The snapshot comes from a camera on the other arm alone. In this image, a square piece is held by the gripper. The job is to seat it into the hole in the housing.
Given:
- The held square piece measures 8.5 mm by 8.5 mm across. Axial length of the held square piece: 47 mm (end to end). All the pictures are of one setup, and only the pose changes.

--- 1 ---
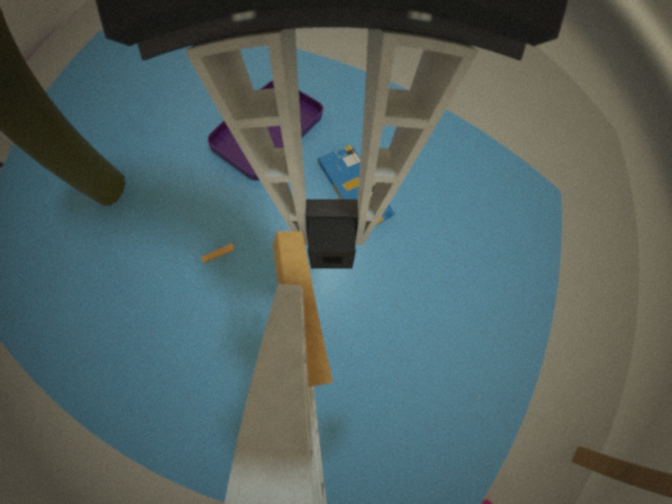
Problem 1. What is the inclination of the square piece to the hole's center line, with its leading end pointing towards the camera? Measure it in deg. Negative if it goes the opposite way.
-5
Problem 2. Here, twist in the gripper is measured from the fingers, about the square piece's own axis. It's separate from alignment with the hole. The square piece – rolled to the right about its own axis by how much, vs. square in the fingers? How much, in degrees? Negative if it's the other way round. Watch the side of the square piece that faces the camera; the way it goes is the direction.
22
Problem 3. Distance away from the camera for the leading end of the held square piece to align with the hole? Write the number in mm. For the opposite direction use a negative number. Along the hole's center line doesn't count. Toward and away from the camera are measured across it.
24
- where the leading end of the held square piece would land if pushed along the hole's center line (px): (287, 232)

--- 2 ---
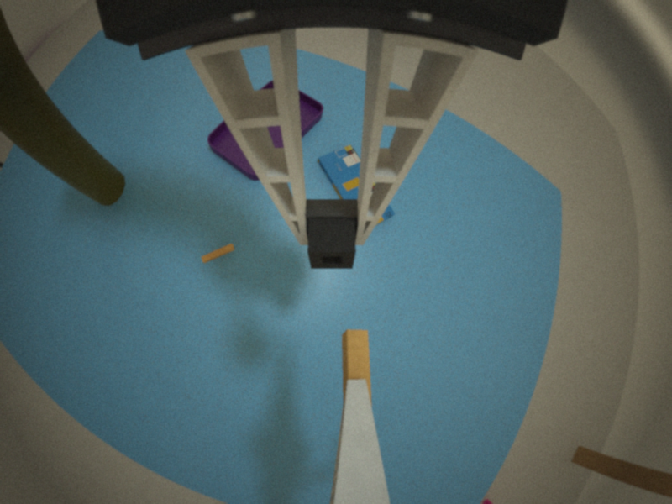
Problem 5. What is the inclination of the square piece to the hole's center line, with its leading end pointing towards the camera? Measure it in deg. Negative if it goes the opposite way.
-10
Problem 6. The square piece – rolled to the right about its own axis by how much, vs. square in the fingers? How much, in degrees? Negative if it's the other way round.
11
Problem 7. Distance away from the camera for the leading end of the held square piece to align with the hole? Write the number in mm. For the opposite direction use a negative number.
-2
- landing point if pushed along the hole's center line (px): (352, 262)

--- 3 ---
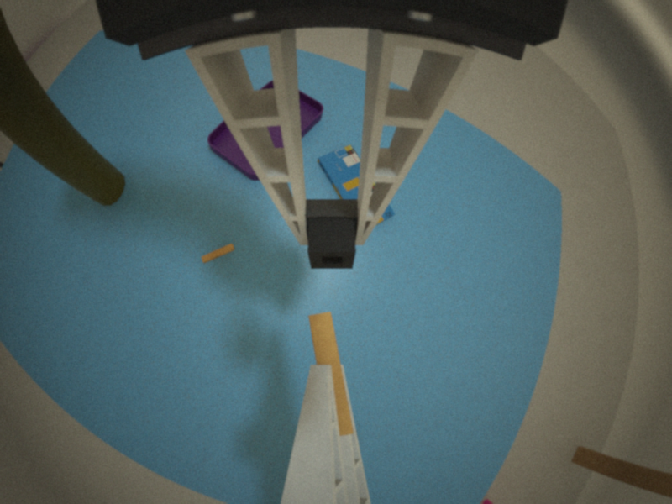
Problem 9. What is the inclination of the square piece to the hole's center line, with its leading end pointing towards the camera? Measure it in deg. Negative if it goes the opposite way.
0
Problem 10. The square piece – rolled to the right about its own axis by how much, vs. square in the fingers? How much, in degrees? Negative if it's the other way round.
18
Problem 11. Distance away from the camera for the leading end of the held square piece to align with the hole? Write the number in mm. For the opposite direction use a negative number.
0
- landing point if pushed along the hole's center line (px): (321, 260)

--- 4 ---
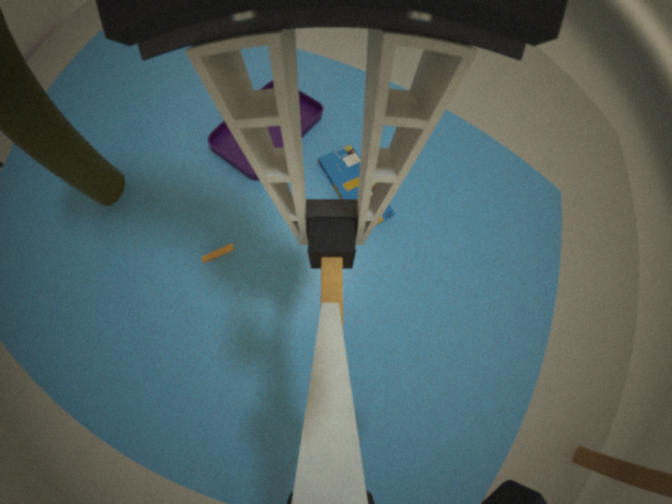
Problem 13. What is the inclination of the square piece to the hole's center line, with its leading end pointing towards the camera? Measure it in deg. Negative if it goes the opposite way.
0
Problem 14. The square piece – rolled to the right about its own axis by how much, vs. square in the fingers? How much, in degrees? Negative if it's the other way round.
0
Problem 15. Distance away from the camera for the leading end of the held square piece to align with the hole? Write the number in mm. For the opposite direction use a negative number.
0
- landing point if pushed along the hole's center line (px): (331, 261)

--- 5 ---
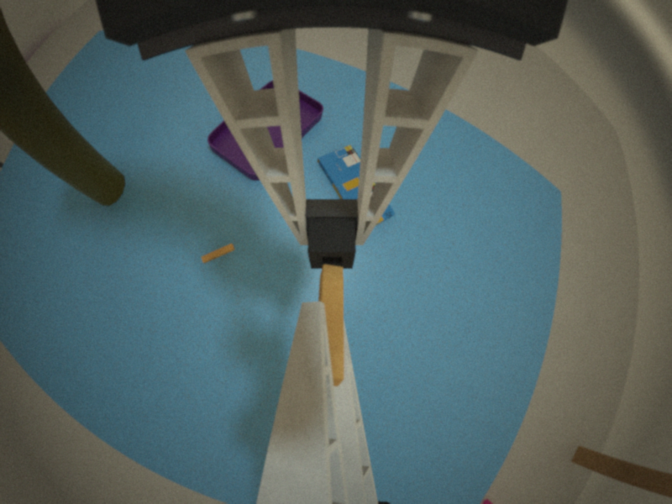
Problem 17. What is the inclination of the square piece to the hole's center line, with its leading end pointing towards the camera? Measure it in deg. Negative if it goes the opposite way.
-22
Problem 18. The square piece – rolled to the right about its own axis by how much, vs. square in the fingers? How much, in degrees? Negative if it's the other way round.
31
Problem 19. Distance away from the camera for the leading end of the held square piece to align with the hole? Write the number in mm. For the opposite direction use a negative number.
-2
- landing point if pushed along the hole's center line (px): (331, 263)

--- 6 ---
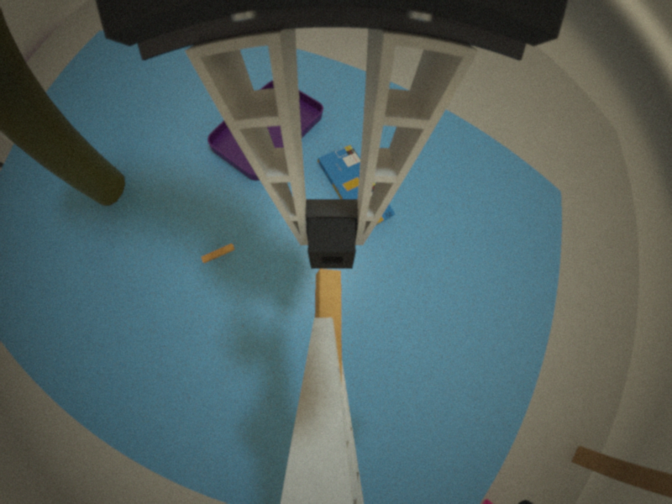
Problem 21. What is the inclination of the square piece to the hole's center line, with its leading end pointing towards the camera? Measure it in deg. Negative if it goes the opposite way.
2
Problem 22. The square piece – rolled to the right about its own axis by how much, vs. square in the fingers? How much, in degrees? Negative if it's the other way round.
22
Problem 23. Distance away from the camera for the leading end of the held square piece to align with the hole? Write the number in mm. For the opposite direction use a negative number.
4
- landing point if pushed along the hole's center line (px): (328, 257)
